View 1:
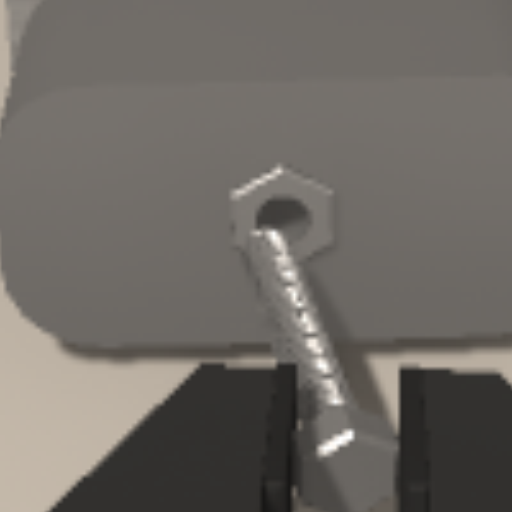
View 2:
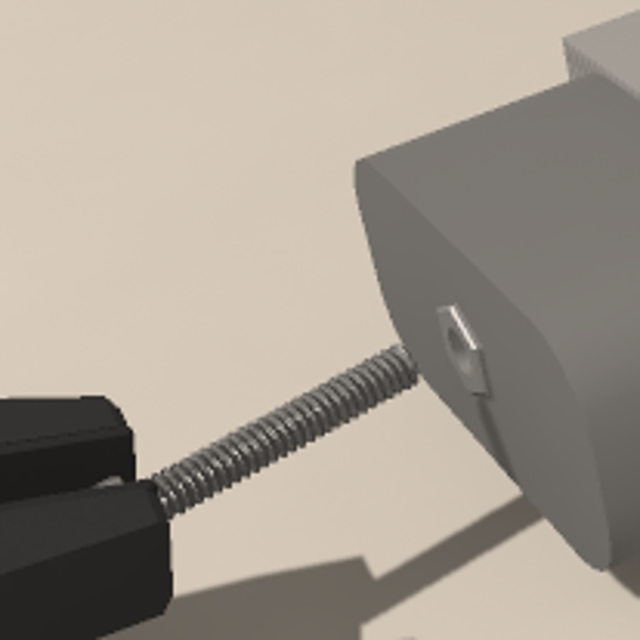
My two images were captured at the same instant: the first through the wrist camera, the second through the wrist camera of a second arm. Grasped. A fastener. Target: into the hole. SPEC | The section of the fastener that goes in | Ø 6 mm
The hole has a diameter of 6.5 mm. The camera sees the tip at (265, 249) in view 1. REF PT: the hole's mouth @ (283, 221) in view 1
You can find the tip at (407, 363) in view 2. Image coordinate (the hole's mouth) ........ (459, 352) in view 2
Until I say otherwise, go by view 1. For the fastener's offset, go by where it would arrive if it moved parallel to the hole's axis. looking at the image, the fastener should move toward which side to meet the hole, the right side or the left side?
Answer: the right side
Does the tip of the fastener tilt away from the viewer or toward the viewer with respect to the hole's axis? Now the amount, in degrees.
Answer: Toward, 1°
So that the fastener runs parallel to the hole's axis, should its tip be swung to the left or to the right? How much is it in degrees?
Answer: Right, 10°
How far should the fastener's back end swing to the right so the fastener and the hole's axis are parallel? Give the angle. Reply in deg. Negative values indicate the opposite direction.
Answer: -10
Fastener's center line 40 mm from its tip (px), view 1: (344, 459)
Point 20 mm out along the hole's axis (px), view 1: (288, 312)
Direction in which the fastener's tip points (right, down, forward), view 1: [-0.23, -0.40, 0.89]
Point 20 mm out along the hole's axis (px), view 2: (311, 413)
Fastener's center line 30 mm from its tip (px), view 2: (195, 479)
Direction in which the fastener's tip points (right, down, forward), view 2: [0.77, -0.45, 0.45]
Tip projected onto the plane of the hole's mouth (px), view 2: (452, 344)
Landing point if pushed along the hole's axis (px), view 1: (264, 221)
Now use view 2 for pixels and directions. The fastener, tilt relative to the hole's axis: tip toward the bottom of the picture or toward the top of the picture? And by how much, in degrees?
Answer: Up, 6°
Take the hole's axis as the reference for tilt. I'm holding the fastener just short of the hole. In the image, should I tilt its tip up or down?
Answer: Down
